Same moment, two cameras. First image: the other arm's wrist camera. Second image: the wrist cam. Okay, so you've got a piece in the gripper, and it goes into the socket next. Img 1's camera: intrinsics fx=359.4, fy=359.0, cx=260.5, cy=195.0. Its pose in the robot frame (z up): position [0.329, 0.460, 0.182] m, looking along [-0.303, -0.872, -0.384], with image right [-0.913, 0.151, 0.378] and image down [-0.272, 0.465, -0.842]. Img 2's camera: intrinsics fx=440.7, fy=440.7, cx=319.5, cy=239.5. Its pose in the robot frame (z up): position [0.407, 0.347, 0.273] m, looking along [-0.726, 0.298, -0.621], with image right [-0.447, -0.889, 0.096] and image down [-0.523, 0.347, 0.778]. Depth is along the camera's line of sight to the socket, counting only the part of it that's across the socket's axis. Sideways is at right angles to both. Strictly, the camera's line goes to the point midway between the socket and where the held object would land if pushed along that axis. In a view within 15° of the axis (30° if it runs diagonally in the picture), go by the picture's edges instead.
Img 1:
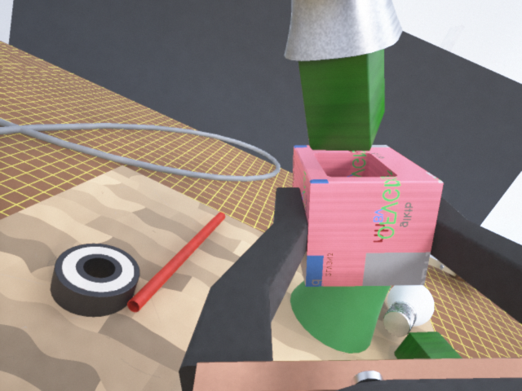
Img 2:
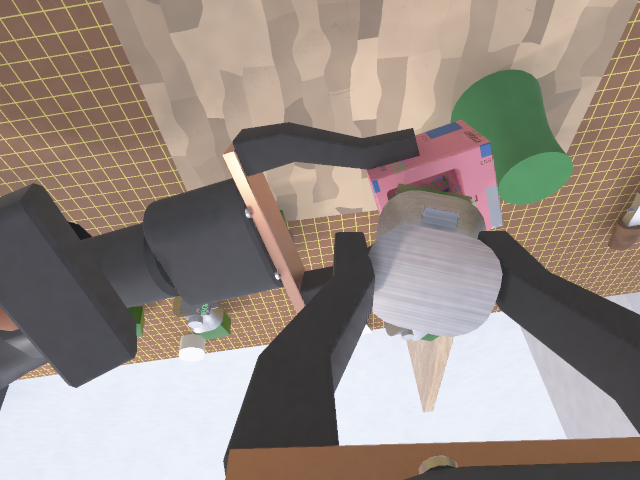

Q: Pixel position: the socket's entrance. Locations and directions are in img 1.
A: [351, 163]
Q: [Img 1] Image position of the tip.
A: [349, 132]
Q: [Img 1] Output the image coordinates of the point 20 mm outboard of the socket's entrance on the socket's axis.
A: [356, 101]
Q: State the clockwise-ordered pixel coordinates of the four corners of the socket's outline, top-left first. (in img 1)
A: [312, 152], [369, 152], [399, 176], [327, 177]
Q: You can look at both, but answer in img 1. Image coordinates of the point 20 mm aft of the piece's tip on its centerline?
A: [344, 67]
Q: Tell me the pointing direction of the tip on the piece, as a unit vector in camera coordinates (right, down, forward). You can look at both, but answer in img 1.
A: [0.19, 0.82, 0.53]
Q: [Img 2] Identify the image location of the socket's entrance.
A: [427, 202]
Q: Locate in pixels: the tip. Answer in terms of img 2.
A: [428, 211]
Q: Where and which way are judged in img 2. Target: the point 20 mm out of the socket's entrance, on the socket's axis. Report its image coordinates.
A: [442, 225]
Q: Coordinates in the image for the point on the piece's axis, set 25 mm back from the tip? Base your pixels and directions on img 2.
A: [428, 235]
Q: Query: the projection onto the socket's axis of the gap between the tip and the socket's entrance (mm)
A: 11
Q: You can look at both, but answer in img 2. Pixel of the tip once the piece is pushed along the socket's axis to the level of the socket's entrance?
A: [421, 199]
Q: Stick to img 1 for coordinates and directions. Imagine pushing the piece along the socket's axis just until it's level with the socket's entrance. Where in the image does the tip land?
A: [346, 165]
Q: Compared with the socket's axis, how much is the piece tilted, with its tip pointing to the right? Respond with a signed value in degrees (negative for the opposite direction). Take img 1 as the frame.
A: 7.6
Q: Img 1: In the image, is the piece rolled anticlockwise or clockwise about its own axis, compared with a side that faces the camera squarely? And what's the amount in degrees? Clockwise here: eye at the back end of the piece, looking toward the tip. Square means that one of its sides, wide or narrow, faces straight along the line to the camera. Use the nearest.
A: 13.7° clockwise
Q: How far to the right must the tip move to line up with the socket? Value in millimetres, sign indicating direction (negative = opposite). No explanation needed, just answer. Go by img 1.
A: 1
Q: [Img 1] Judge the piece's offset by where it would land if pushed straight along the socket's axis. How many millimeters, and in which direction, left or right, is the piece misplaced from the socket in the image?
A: 1 mm, left
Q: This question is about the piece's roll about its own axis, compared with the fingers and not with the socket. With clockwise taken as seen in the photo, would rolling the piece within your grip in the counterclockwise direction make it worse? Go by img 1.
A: No
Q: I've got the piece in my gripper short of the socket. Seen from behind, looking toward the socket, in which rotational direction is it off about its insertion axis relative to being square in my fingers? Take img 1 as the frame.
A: Clockwise
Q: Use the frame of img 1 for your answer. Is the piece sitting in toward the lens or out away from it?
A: in
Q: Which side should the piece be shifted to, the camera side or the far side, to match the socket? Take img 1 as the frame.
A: The far side, 3 mm.
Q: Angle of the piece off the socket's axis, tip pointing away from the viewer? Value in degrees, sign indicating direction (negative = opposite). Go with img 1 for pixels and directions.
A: 14.5
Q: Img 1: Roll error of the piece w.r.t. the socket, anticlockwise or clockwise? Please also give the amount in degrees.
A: 25.9° clockwise
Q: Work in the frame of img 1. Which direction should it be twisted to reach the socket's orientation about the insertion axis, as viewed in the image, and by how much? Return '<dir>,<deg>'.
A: counterclockwise,25.9
